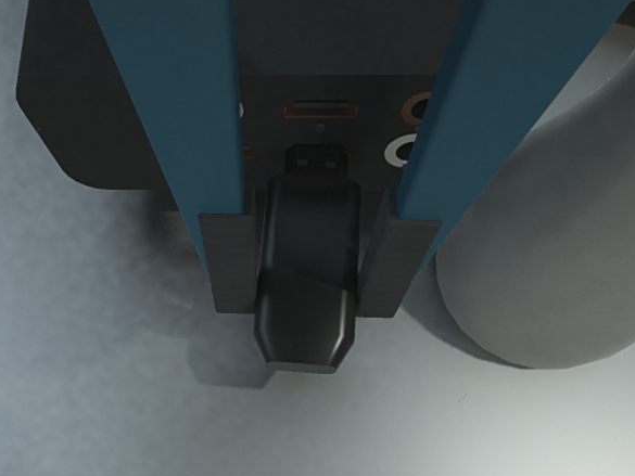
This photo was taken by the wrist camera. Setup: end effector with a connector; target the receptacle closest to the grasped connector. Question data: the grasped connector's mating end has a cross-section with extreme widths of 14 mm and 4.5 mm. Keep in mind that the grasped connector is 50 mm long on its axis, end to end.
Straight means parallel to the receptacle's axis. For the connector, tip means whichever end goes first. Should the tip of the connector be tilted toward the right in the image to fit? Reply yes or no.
no
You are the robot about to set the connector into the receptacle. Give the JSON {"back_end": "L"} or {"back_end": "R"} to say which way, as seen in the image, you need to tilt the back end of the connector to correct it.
{"back_end": "R"}
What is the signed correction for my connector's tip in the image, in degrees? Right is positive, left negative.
-3°
